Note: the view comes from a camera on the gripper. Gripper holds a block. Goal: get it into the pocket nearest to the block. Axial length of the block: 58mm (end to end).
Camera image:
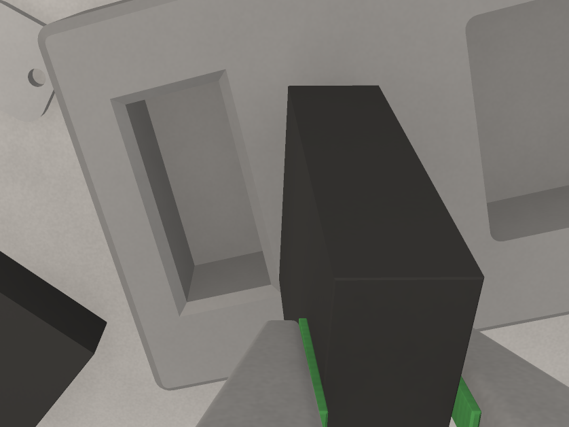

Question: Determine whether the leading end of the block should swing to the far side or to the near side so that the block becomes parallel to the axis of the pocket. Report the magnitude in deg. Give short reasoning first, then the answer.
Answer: If it were straight, the block would be seen about 19° from end-on
It's seen about 29° from end-on
Its tail end leans 29 - 19 = 10° to the far side, so its leading end points to the near side
Answer: 10° to the far side
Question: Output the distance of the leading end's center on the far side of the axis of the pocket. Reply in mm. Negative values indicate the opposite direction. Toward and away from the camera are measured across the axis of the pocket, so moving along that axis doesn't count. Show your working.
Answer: Leading end at (324, 189), pocket at (200, 202)
Gap along the axis ≈ 3.8 mm
Pushed straight in, it lands at (323, 183)
Its miss has a component of 19.1 px to the near side
Scale that way ≈ 4.92 px/mm
Offset = 19.1 / 4.92 = 3.9 mm
Answer: -3.9
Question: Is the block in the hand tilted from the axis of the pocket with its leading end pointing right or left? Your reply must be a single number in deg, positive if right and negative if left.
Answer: -3
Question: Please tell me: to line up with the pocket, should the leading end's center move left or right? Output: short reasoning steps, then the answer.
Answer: Leading end at (324, 189), pocket at (200, 202)
Gap along the axis ≈ 3.8 mm
Pushed straight in, it lands at (323, 183)
Its miss has a component of 122.0 px right
Scale that way ≈ 5.17 px/mm
Offset = 122.0 / 5.17 = 23.6 mm
Answer: left
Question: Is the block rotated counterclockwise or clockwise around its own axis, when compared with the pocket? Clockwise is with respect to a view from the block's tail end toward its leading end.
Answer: clockwise
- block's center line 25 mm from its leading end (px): (344, 263)
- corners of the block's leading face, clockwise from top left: (288, 85), (378, 84), (355, 278), (278, 278)
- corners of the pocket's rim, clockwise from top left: (123, 106), (218, 82), (271, 288), (185, 306)
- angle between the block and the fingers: 10°
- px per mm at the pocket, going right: 5.1
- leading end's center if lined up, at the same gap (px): (199, 208)
